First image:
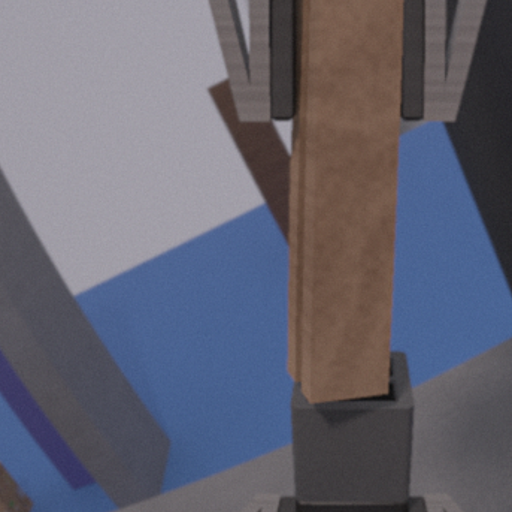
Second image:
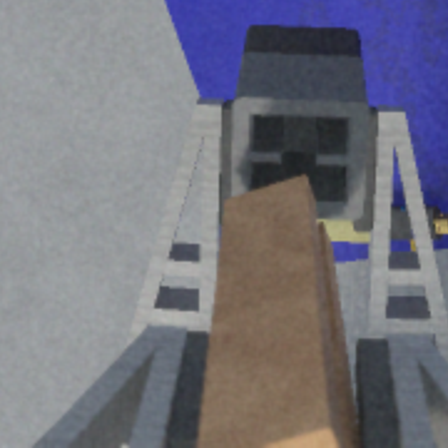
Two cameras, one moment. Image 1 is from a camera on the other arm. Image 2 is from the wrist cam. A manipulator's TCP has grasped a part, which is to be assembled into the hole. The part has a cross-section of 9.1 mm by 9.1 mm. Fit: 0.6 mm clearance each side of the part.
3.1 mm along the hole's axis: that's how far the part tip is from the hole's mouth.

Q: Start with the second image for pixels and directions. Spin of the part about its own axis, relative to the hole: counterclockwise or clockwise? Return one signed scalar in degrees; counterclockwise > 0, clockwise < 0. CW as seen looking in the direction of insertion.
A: 21

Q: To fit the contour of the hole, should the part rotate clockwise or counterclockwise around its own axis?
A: Clockwise

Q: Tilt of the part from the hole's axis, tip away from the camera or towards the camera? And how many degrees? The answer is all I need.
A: Away, 6 deg

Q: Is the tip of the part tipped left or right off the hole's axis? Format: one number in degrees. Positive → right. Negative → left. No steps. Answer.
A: -2

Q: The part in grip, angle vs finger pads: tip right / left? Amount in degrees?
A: Left, 2 deg

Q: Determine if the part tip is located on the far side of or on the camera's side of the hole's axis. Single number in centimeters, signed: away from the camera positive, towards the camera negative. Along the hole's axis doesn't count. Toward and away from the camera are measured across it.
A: 0.63

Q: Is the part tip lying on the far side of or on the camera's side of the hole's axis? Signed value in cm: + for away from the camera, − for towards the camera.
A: 0.63

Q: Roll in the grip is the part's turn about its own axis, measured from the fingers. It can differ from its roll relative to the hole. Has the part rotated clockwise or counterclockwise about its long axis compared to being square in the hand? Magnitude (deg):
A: Counterclockwise, 21 deg

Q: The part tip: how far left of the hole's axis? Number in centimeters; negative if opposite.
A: 0.18

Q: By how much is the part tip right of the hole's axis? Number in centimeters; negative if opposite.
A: -0.18
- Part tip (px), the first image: (336, 382)
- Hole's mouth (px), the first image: (352, 378)
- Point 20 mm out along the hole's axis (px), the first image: (352, 228)
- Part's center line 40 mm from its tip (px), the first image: (346, 28)
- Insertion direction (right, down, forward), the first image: [0.00, 0.99, 0.16]
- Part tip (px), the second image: (279, 223)
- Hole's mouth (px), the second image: (299, 160)
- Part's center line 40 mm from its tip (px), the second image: (283, 414)
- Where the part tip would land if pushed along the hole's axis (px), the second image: (280, 210)
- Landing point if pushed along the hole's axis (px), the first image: (336, 404)

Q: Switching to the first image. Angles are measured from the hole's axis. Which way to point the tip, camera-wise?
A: Away from the camera.

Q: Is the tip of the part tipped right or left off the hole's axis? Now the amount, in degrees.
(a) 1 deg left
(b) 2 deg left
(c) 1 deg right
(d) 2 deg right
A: b

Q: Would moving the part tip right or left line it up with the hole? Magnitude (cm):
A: Right, 0.19 cm
